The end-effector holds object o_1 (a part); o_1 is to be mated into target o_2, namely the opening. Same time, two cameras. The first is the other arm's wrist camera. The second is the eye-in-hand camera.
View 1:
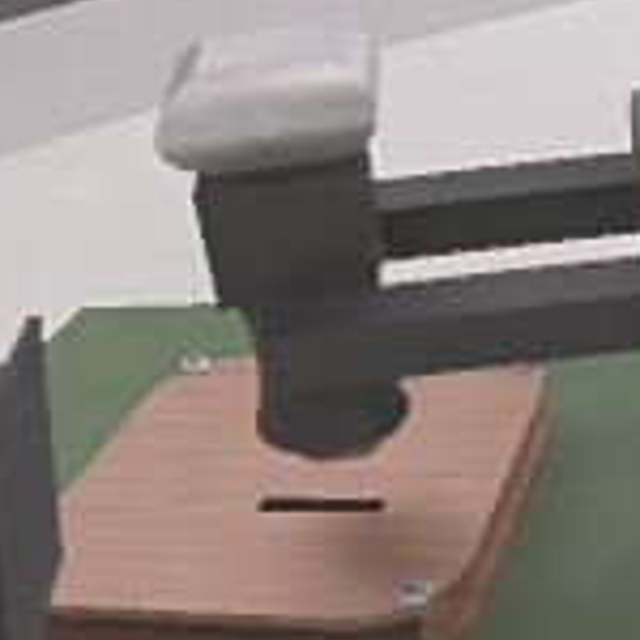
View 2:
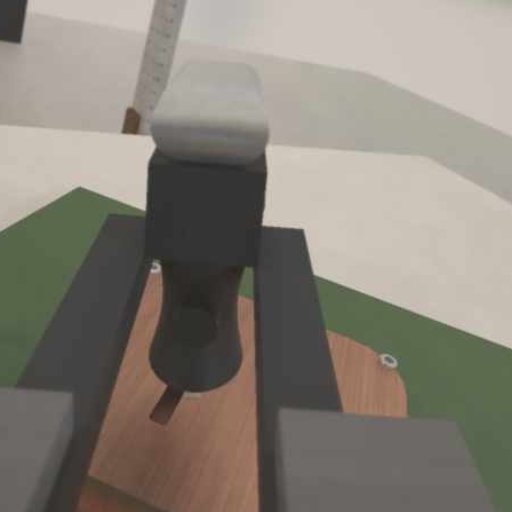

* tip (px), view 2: x=193, y=385
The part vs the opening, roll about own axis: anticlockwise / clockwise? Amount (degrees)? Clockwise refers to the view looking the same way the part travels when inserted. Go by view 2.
15° anticlockwise
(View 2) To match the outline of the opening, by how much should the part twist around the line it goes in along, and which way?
Clockwise, 15°.
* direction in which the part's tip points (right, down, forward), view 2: [-0.09, 0.96, 0.28]
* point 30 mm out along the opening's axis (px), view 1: x=288, y=334
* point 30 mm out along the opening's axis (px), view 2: x=206, y=279
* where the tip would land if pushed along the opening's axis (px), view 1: x=347, y=491
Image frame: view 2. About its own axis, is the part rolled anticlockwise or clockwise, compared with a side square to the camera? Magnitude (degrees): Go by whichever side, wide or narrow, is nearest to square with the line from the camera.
2° clockwise
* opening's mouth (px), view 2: x=174, y=390
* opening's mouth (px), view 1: x=320, y=505
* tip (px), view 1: x=341, y=458
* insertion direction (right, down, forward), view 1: [0.08, 0.86, 0.50]
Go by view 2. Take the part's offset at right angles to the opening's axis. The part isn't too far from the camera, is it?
No, it isn't.
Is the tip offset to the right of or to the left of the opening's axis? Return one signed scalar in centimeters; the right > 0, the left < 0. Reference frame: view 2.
0.38
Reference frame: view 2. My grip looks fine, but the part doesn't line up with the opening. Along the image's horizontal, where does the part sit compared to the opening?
To the right of it.
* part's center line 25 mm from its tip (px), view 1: x=315, y=329
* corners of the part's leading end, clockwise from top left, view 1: x=315, y=458, x=368, y=452, x=368, y=457, x=315, y=464
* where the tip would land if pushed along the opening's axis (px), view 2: x=187, y=407
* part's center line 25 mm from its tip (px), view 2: x=201, y=286
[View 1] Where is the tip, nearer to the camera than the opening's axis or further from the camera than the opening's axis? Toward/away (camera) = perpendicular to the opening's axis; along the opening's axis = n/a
further
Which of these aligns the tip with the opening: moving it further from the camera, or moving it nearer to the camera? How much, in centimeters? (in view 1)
0.27 cm nearer
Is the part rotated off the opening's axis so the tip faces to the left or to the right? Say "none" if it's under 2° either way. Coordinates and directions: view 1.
none
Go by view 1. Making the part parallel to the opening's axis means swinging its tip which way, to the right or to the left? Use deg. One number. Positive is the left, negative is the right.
1
